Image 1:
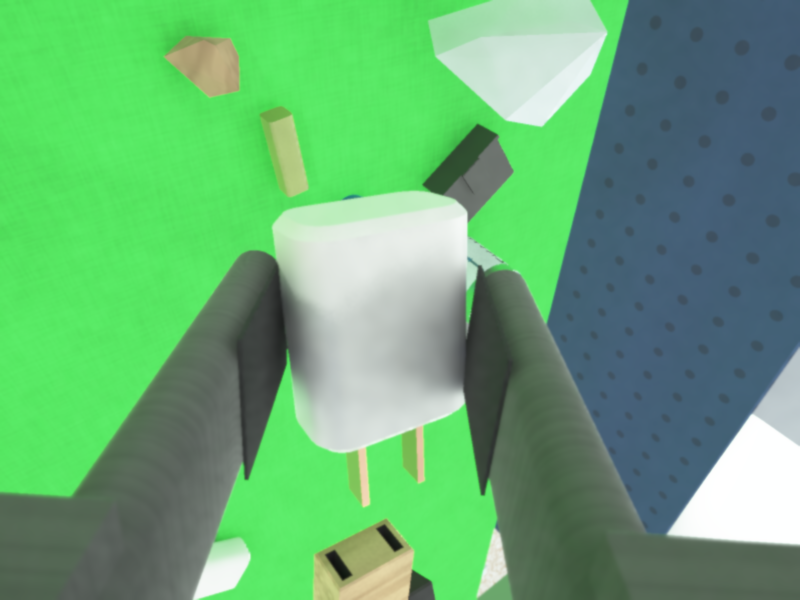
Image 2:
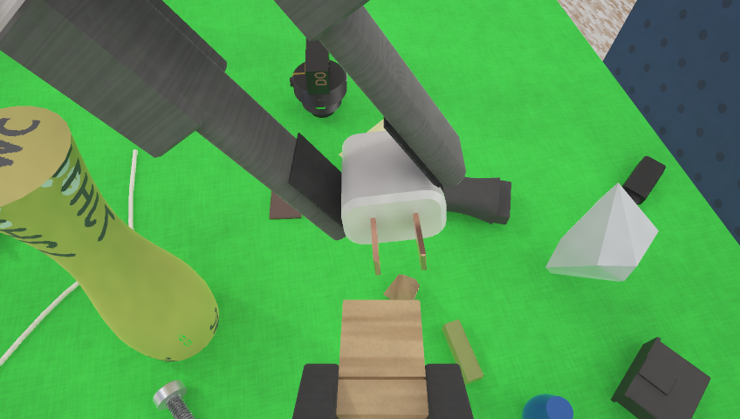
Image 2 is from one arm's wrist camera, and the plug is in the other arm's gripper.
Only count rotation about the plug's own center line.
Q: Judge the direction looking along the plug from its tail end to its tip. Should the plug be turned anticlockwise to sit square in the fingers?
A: No
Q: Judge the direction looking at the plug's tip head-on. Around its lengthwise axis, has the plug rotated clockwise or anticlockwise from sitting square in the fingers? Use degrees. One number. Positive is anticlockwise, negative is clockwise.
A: -30
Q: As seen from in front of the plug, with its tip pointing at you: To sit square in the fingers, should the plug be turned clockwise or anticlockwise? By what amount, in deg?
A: Anticlockwise, 30 degrees
